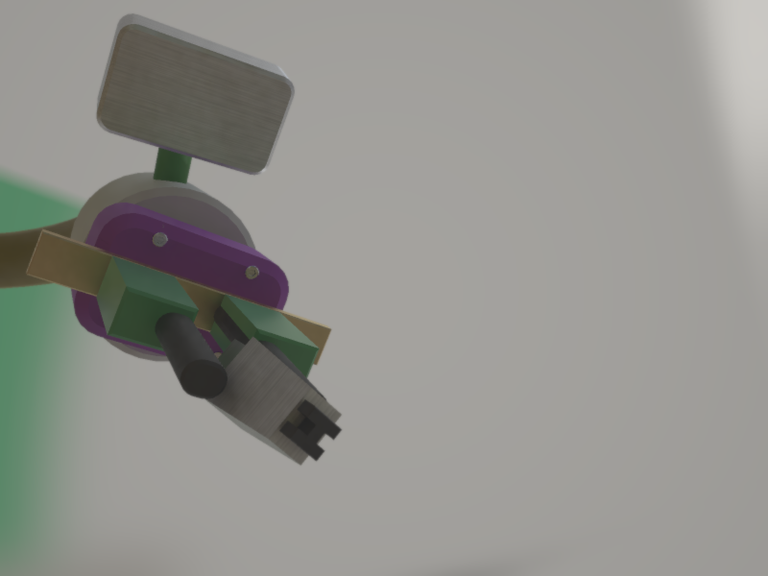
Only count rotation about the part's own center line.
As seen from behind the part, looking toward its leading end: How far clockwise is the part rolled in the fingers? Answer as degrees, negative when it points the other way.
-22

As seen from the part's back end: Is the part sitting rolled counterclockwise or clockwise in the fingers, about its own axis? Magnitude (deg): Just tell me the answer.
Counterclockwise, 22 degrees
